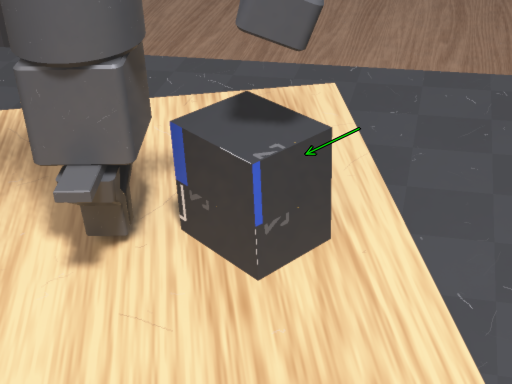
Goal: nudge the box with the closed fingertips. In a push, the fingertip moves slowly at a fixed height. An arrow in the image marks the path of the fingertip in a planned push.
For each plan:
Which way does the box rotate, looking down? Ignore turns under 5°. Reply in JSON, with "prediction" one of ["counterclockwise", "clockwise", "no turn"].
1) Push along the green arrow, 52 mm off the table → {"prediction": "clockwise"}
